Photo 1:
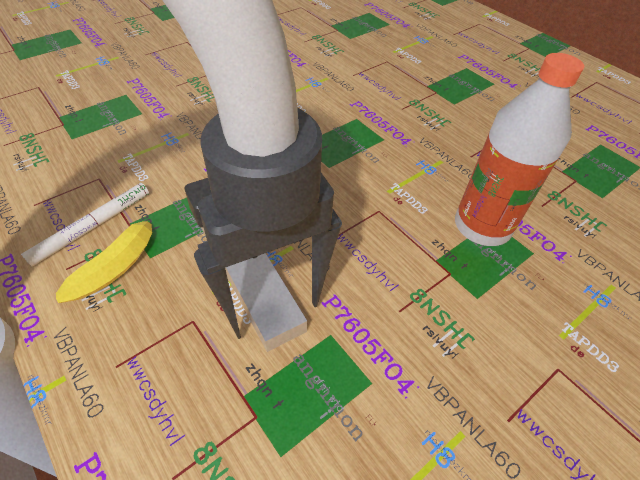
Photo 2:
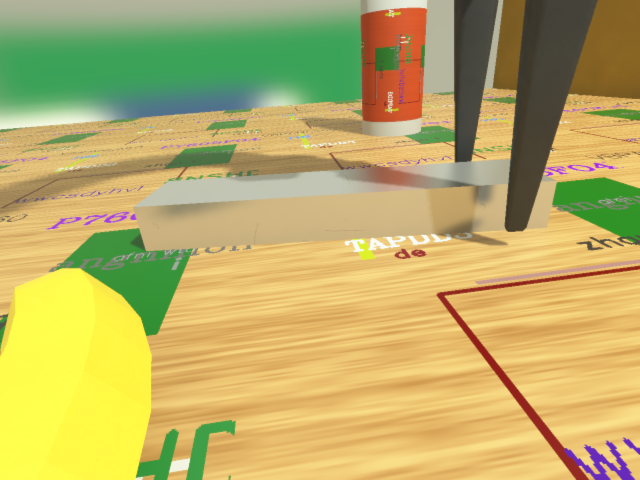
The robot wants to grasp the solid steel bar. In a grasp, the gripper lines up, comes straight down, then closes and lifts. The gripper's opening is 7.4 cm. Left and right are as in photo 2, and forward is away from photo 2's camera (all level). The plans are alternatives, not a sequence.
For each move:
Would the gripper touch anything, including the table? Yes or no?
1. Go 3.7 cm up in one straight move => No
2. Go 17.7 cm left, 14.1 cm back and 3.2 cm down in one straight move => Yes
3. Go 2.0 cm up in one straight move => No
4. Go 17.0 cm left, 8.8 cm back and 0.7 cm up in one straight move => Yes
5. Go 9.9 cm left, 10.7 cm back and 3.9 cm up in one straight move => Yes
